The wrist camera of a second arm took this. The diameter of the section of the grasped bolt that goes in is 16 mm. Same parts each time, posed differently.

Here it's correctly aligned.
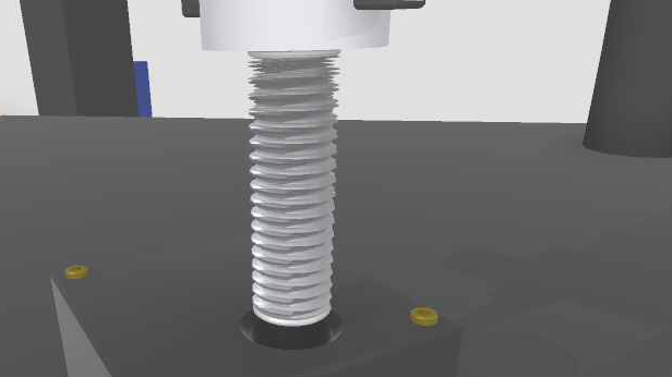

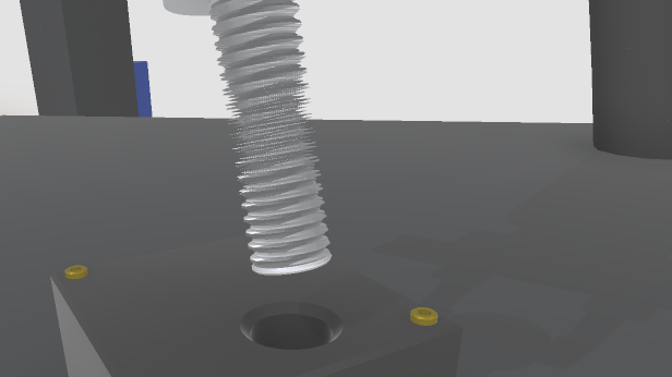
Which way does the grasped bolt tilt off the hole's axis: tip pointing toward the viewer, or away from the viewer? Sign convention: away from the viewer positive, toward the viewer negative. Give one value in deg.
-8.7
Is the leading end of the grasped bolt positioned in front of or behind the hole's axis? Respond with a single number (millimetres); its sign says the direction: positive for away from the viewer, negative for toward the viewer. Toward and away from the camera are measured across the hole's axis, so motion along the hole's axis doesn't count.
0.0
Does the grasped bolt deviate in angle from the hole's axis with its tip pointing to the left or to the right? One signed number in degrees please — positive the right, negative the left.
8.7
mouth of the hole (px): (291, 323)
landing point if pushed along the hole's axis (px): (290, 323)
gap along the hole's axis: 12.9 mm

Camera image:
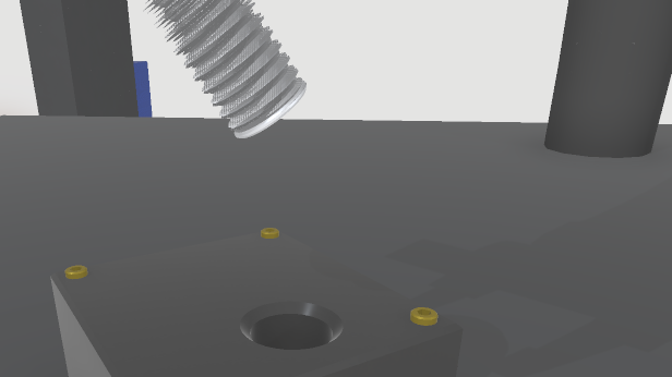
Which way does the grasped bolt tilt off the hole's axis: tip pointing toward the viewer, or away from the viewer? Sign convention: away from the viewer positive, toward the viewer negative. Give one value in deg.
9.8
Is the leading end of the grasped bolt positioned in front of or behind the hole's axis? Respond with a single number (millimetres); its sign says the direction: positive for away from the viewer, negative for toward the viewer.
4.1
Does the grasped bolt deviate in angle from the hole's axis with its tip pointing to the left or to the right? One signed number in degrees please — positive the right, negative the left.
33.7
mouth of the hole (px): (291, 323)
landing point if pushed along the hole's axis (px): (272, 314)
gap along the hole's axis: 40.8 mm

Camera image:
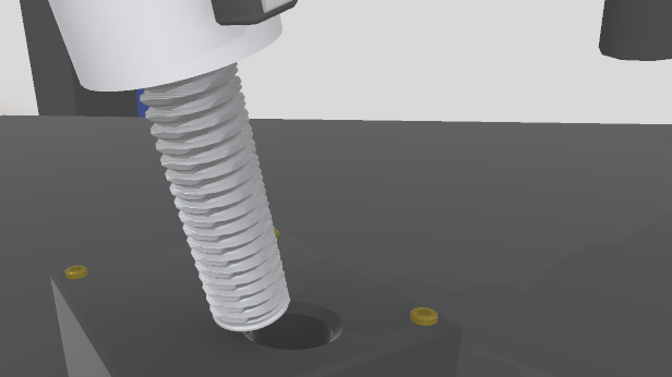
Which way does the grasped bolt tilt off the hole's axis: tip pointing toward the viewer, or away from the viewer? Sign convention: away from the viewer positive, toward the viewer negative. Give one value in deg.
11.8
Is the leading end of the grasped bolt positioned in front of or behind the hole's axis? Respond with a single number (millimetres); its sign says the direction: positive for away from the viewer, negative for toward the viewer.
-2.6
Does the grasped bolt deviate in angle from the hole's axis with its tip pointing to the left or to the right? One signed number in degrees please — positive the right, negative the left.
10.8
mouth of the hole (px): (291, 323)
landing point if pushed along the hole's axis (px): (251, 329)
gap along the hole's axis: 5.1 mm

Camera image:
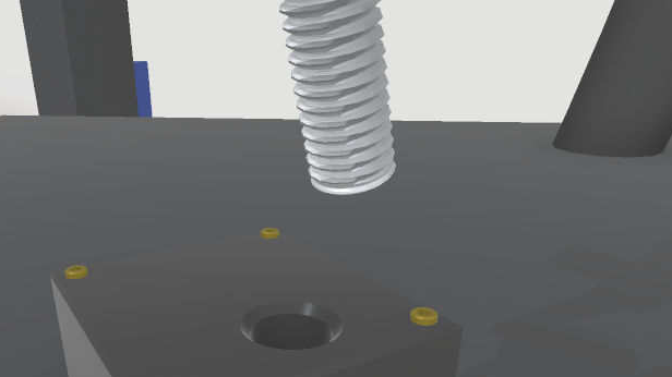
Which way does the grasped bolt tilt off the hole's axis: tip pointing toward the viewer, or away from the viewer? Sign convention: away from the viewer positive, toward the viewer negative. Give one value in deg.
14.0
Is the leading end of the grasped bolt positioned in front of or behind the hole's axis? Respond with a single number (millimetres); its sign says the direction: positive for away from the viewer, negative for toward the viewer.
4.2
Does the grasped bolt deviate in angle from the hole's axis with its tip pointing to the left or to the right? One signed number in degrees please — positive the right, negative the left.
10.2
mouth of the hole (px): (291, 323)
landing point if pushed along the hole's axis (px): (344, 316)
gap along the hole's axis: 29.5 mm

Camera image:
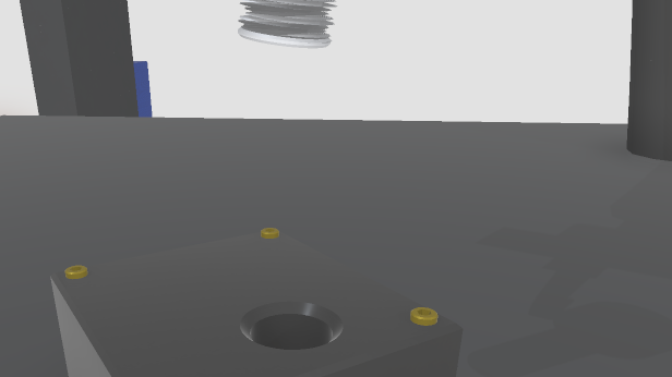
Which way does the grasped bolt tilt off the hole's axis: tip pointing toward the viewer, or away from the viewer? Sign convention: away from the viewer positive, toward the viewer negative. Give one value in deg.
5.6
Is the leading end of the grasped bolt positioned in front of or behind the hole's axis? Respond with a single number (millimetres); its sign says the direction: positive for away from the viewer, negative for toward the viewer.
0.6
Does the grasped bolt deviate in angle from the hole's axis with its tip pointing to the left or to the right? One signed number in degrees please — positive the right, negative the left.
-7.5
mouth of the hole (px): (291, 323)
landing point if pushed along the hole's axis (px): (282, 322)
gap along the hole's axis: 52.6 mm

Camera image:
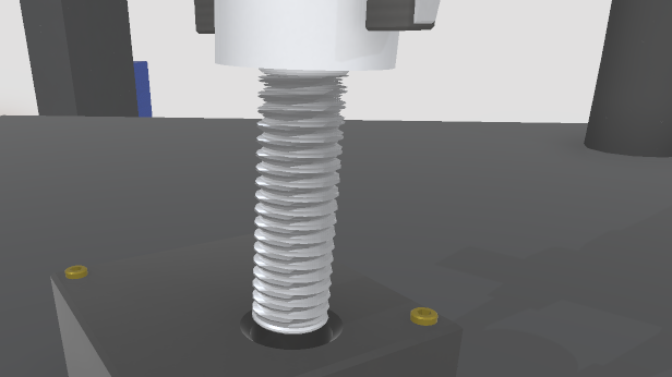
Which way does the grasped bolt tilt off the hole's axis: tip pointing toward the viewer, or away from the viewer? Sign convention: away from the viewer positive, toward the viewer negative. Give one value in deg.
-0.4
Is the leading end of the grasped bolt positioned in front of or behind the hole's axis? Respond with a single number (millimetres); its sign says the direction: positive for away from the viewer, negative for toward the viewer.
1.9
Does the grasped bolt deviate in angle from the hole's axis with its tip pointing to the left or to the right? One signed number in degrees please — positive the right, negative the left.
-2.5
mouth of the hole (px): (291, 323)
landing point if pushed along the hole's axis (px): (289, 319)
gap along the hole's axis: 0.5 mm

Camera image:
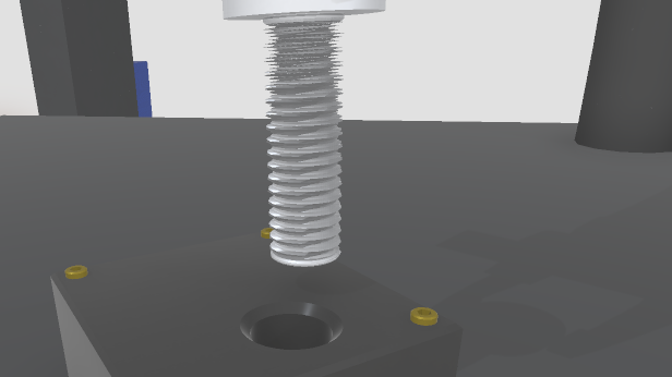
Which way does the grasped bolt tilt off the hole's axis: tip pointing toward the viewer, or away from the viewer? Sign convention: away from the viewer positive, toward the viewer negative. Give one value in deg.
-1.2
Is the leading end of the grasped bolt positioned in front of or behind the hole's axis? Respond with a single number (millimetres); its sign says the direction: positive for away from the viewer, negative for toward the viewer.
17.2
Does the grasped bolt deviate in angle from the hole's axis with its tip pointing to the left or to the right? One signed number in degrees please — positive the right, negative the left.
1.5
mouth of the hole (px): (291, 323)
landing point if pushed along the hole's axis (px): (304, 288)
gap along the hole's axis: 8.3 mm
